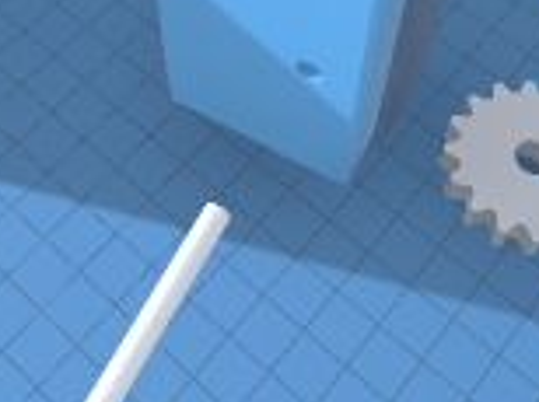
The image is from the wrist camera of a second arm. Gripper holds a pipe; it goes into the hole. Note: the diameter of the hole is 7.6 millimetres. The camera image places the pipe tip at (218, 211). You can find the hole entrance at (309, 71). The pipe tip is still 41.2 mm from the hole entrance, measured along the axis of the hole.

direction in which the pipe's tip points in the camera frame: [0.49, -0.72, 0.50]
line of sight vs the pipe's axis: 72 degrees
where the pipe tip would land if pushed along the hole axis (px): (301, 73)

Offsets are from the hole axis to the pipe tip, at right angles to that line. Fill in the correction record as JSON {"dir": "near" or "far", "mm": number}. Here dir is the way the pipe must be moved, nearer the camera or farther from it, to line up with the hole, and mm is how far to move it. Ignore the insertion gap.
{"dir": "near", "mm": 3}
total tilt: 0 degrees
